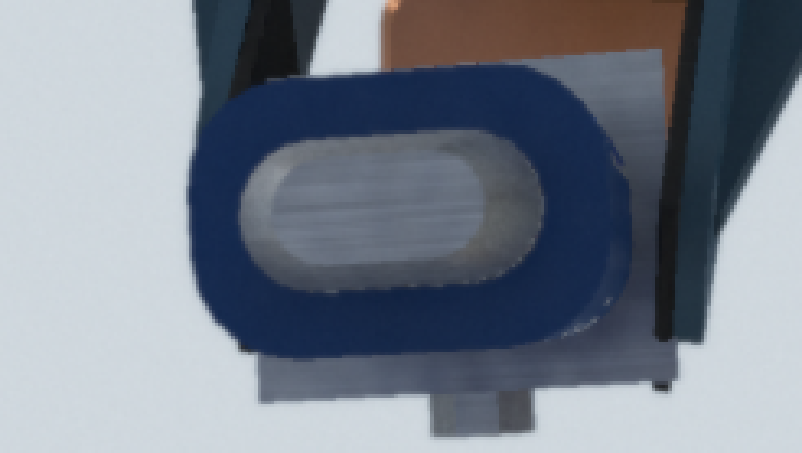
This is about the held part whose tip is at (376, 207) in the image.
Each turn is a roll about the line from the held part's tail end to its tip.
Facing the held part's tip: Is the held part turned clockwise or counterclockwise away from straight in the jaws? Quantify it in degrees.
Counterclockwise, 8°
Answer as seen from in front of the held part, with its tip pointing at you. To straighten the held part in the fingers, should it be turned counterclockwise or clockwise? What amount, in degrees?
Clockwise, 8°
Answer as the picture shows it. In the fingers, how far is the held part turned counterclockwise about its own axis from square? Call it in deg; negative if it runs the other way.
8
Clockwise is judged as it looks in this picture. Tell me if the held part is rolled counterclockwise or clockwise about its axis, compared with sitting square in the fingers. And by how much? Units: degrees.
Counterclockwise, 8°
